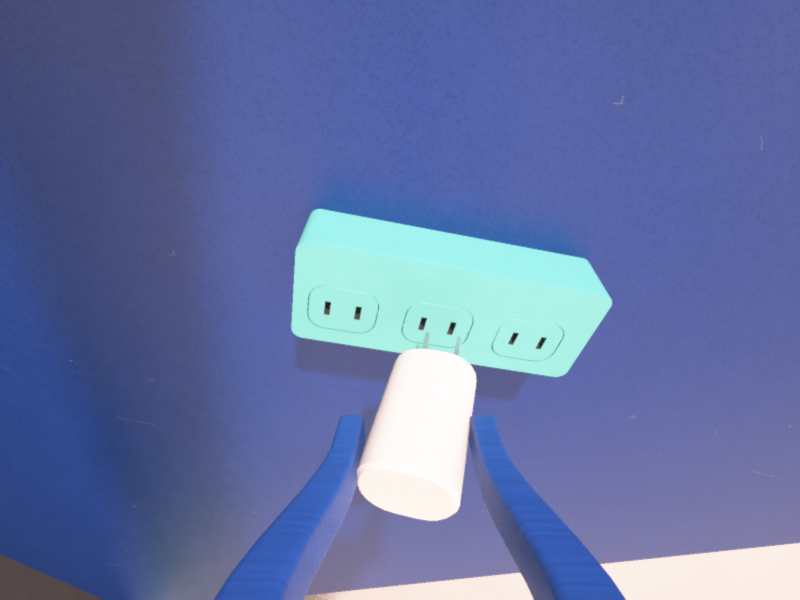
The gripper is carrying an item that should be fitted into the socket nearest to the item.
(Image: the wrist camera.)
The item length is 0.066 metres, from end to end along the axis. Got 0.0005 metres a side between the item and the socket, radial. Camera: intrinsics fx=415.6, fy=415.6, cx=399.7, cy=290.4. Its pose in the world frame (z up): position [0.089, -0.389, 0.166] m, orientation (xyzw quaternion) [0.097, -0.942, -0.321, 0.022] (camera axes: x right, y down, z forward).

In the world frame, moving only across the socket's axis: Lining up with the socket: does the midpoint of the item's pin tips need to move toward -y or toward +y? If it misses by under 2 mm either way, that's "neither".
neither

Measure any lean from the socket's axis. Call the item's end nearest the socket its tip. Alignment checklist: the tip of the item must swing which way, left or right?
left

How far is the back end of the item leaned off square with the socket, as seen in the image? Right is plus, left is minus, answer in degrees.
-13°

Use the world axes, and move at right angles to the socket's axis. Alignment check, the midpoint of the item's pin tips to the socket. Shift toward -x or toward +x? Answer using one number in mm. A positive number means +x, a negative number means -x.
1.7

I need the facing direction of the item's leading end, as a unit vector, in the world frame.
[-0.22, -0.01, -0.97]

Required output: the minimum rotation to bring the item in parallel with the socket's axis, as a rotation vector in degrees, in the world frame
[1, -13, 0]

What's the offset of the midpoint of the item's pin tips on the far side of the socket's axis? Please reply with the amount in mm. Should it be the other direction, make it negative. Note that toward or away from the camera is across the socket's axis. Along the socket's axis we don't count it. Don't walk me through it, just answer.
-1.0

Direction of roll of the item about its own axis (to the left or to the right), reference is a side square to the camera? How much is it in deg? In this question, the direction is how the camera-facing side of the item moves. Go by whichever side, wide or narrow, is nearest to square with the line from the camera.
left, 8°

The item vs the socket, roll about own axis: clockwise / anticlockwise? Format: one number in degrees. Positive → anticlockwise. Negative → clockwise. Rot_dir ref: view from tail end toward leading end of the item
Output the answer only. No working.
13

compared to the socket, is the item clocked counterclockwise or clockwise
counterclockwise

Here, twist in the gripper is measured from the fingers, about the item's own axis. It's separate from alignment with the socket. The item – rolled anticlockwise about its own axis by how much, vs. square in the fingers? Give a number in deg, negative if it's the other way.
0

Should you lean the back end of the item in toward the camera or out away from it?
away

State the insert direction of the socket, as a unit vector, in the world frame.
[0.00, 0.00, -1.00]

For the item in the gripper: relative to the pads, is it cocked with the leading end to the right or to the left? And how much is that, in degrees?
right, 13°

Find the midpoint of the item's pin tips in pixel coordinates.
(443, 339)

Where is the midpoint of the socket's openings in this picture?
(437, 326)

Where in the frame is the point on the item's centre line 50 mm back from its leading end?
(417, 445)

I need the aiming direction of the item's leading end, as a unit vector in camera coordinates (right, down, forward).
[0.24, -0.57, 0.79]

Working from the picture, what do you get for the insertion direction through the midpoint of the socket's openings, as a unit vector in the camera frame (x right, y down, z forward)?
[0.02, -0.61, 0.79]

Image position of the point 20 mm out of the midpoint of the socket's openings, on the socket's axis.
(439, 361)

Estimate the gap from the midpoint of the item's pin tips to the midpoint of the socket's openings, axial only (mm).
9.4 mm

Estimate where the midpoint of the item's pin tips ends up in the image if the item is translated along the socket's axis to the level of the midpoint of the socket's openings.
(441, 324)
